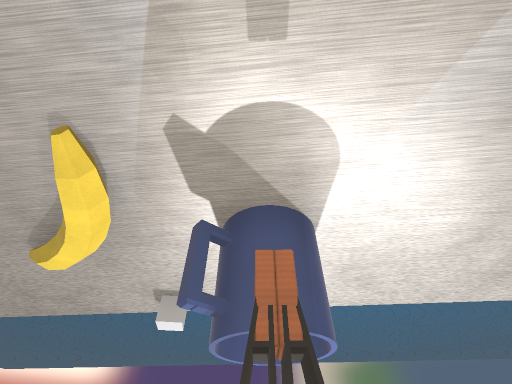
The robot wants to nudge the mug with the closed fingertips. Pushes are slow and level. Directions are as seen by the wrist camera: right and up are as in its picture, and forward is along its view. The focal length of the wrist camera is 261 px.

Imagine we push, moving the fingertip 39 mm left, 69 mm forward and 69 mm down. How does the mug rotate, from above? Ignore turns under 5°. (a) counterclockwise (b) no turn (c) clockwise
a
